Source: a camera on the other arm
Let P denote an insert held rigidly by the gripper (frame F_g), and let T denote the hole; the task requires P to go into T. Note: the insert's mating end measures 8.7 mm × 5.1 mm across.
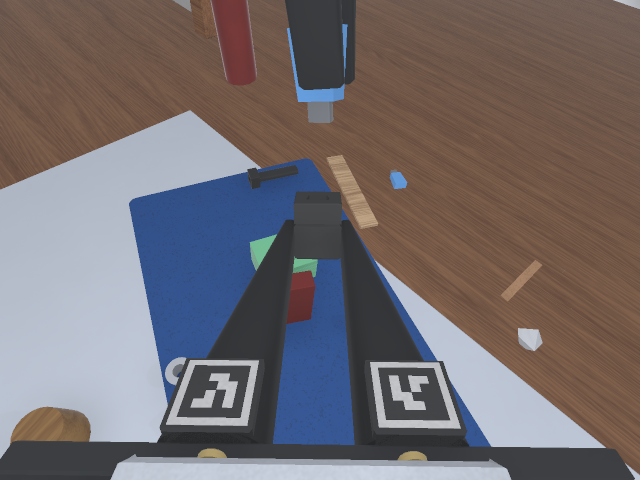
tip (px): [322, 121]
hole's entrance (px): [318, 197]
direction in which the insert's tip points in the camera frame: [0.06, 0.92, 0.40]
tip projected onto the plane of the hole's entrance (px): [321, 197]
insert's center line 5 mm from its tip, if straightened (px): [322, 107]
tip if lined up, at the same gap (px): [318, 121]
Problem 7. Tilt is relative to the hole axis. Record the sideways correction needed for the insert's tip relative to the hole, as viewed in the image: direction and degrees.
Left, 4°
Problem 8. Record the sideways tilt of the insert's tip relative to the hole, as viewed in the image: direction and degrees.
Right, 4°
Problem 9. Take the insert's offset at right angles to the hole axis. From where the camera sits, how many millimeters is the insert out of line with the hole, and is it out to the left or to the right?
1.2 mm, to the right
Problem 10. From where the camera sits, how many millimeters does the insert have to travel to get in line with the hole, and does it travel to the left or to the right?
1.2 mm, to the left
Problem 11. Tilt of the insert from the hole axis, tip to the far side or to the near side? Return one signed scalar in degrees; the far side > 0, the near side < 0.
-1
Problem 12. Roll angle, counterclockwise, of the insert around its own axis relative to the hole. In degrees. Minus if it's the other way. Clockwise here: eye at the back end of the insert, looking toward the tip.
-27
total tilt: 4°
